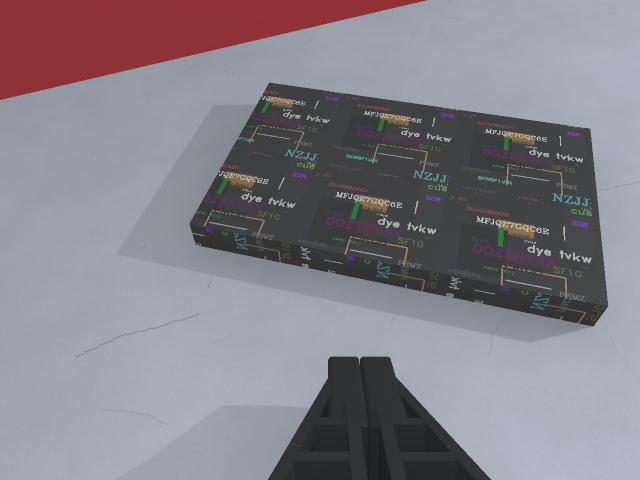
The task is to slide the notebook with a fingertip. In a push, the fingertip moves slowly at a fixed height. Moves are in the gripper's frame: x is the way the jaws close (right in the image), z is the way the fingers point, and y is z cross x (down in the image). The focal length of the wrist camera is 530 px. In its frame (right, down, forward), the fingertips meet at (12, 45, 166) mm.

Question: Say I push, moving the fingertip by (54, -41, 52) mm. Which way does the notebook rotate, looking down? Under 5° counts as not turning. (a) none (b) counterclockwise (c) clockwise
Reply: b

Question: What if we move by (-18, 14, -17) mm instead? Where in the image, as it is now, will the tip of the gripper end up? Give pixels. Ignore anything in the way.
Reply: (301, 456)

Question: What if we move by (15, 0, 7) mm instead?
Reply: (404, 373)

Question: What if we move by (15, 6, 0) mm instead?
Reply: (407, 400)
